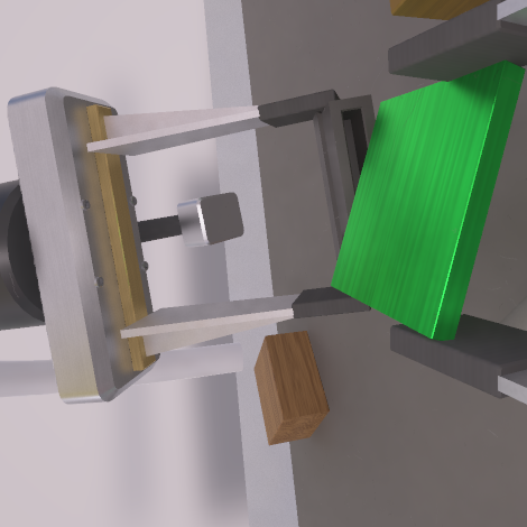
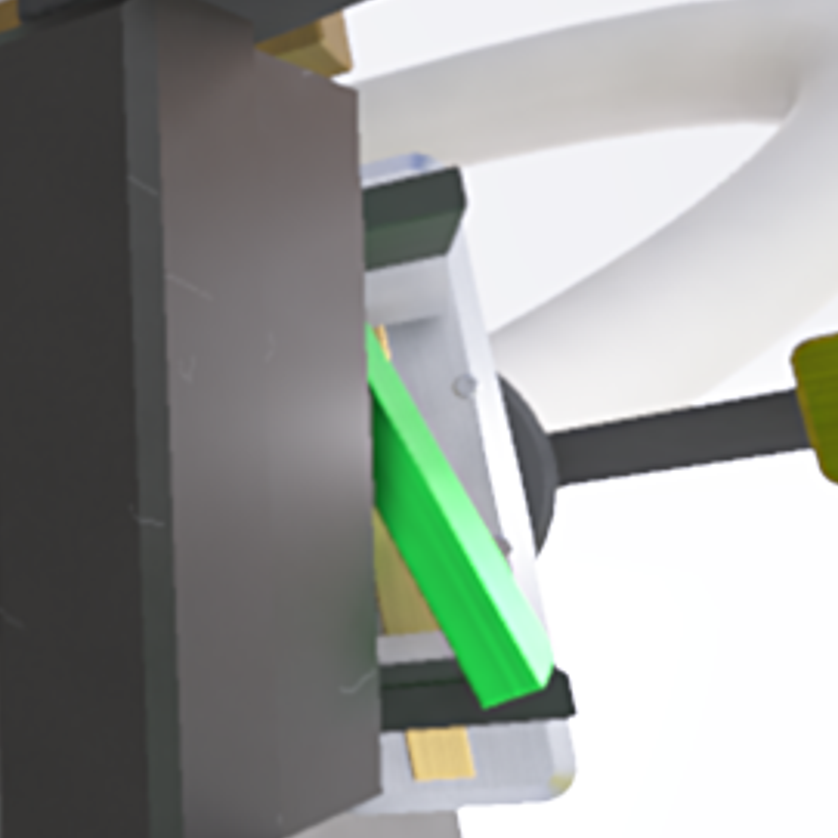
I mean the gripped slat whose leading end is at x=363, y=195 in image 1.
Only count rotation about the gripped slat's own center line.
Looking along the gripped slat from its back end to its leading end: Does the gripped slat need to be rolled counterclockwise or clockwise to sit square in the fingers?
Counterclockwise
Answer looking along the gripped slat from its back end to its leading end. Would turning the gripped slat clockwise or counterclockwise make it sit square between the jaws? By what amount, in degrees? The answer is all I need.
Counterclockwise, 16 degrees
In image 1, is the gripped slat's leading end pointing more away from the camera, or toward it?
Away
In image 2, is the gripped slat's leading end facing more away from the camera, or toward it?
Toward
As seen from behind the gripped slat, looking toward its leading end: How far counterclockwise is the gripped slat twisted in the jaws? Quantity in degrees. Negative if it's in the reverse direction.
-16
